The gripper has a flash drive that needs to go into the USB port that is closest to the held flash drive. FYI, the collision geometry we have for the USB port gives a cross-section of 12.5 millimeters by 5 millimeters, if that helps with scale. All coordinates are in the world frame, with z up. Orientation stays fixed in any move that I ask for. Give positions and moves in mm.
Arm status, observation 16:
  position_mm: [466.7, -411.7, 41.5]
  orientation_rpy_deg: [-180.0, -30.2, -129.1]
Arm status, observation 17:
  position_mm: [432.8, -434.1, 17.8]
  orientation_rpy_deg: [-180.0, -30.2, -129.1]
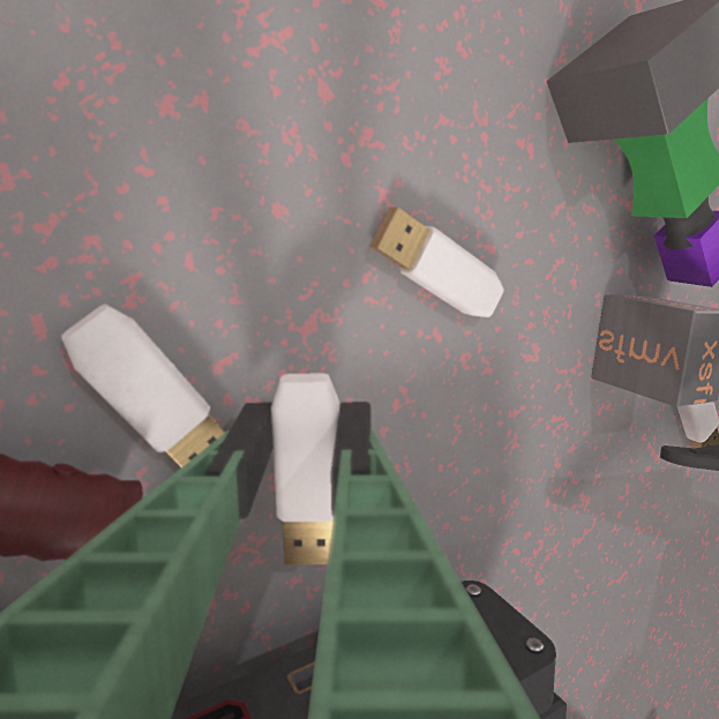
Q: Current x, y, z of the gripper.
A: [432.8, -434.1, 17.8]
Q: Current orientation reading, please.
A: [-180.0, -30.2, -129.1]
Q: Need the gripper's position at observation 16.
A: [466.7, -411.7, 41.5]
